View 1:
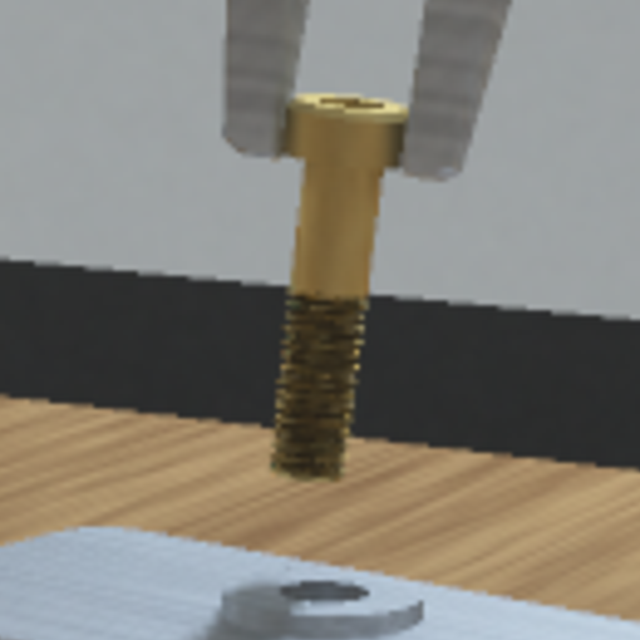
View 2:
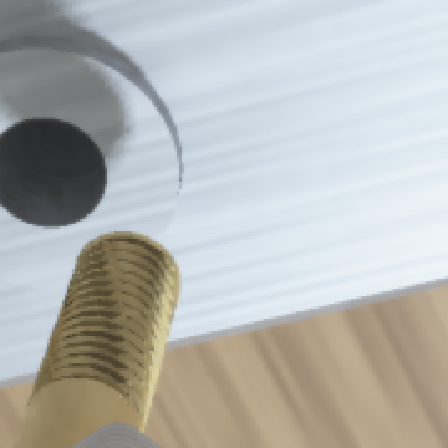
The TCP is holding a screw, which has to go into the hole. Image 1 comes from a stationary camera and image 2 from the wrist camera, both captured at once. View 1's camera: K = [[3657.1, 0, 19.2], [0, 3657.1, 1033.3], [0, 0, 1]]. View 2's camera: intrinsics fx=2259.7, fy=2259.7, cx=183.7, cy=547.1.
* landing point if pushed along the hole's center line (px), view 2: (141, 209)
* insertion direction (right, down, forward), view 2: [0.07, -0.59, 0.81]
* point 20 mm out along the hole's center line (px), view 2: (10, 306)
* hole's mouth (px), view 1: (323, 591)
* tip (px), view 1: (306, 474)
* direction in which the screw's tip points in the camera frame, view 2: [0.14, -0.63, 0.76]
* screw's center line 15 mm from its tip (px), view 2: (92, 396)
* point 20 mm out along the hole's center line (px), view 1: (329, 390)

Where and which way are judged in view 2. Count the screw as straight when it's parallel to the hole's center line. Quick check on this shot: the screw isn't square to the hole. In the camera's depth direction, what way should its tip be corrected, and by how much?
Away from the camera, 4°
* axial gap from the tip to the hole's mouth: 10.3 mm

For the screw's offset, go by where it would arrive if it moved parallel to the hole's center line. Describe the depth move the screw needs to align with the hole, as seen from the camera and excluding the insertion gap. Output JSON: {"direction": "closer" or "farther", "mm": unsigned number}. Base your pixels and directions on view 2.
{"direction": "closer", "mm": 1.1}

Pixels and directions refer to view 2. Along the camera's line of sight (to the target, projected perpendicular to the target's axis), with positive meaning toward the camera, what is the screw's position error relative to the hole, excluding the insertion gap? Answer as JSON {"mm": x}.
{"mm": -1.1}
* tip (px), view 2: (128, 275)
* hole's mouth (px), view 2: (46, 173)

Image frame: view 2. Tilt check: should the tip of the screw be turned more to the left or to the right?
left

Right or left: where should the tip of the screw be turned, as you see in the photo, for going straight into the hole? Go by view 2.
left
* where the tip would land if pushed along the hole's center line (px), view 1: (303, 574)
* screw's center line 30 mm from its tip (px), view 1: (343, 171)
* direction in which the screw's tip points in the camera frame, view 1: [-0.09, 0.92, 0.37]

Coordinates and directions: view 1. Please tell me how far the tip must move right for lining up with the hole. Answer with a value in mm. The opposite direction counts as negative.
2.0

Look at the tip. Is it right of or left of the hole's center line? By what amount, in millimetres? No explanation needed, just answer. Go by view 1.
left, 2.0 mm
